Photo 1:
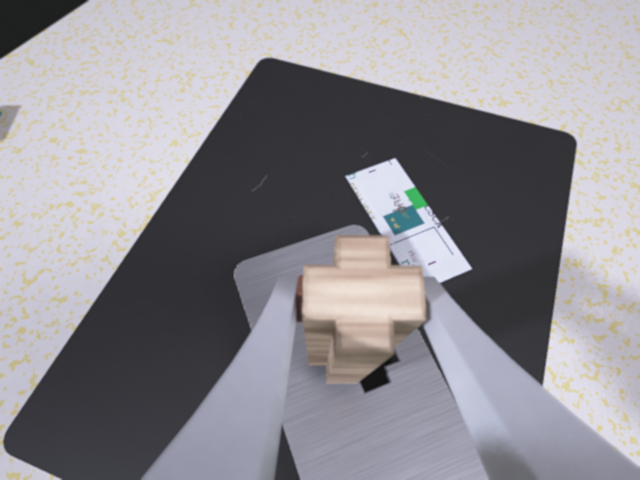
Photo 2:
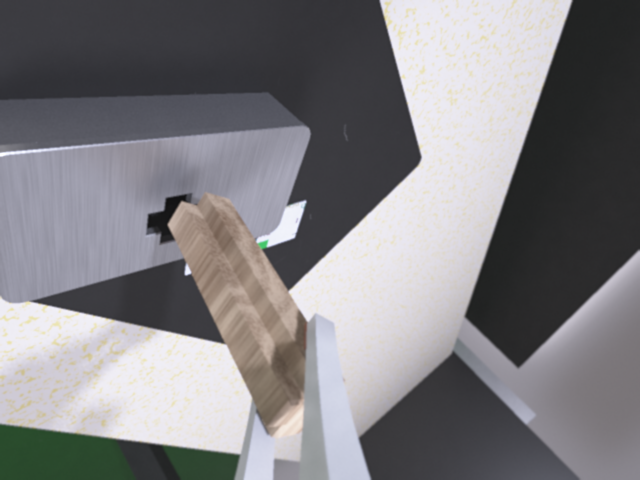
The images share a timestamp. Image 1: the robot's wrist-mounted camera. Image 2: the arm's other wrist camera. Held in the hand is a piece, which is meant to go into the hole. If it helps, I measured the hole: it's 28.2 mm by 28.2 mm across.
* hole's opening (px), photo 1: (365, 358)
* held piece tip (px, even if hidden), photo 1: (341, 350)
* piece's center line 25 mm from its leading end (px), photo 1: (344, 342)
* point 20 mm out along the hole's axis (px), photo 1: (369, 344)
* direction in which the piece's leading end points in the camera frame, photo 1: [-0.02, 0.33, 0.94]
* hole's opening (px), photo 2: (176, 219)
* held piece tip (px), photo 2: (201, 218)
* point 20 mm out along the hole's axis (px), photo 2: (197, 246)
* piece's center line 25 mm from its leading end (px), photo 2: (221, 254)
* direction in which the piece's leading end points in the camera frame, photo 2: [-0.50, -0.66, 0.56]
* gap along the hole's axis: 13.8 mm
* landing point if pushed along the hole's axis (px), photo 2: (186, 199)
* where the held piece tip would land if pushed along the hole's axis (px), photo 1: (340, 360)
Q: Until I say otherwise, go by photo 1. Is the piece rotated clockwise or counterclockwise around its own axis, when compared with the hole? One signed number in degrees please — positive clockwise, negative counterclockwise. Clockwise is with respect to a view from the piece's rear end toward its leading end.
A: 21
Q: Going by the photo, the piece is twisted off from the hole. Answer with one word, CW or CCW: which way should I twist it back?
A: CCW
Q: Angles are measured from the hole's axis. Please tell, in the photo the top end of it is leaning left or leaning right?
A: right
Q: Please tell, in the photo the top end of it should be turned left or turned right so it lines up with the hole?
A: left
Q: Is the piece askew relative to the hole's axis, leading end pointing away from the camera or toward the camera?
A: away
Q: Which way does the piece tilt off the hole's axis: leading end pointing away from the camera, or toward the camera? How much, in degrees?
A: away, 10 degrees
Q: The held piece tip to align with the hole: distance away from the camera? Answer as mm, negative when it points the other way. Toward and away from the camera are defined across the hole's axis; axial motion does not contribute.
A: 3.0
